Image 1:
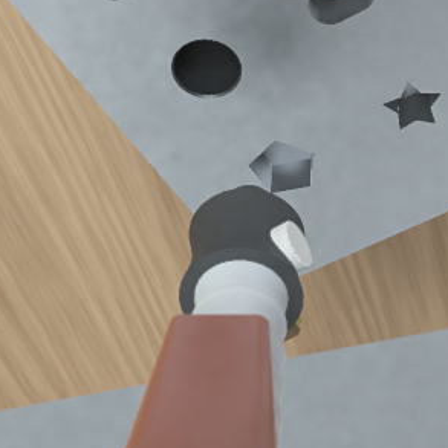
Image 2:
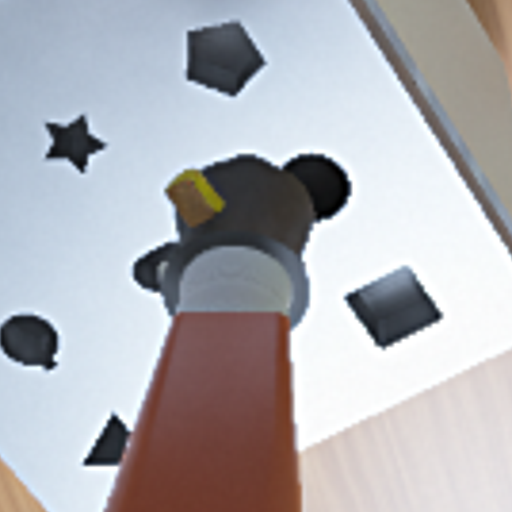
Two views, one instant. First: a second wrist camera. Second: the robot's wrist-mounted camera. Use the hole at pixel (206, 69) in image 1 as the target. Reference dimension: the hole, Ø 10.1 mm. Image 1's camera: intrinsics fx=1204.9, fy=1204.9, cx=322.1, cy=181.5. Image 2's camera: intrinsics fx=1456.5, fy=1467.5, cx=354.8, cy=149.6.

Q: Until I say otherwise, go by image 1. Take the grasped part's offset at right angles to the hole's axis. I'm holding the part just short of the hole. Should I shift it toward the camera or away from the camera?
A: I should shift it toward the camera.
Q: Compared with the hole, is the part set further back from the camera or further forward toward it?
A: Further back
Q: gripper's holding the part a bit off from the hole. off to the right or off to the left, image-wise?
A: to the right
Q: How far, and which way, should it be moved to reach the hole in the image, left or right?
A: 9 mm left
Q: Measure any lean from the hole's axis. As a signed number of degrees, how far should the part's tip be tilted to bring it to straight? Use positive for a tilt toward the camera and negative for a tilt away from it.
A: +6°
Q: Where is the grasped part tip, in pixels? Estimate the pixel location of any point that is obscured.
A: (249,206)
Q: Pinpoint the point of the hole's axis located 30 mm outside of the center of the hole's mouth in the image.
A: (189,193)
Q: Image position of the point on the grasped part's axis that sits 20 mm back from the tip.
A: (241,291)
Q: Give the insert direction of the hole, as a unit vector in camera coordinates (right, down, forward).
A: [0.00, -0.62, 0.78]
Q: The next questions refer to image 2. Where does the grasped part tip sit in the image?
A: (248,180)
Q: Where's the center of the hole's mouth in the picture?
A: (312,188)
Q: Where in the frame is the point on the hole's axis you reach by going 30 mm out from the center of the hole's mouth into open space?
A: (305,310)
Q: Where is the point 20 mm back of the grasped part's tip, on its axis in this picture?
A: (237,283)
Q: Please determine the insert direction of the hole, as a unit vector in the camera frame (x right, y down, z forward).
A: [0.00, -0.45, 0.89]
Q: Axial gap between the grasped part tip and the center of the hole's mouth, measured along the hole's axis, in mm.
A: 19 mm
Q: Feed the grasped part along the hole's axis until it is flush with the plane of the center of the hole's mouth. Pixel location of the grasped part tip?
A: (257,112)
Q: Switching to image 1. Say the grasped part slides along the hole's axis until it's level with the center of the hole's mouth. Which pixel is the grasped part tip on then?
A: (255,129)
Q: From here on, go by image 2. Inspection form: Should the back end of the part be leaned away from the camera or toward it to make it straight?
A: The back end should be leaned 6° toward the camera.
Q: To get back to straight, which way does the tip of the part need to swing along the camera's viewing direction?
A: Away from the camera
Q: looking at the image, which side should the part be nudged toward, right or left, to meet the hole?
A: right
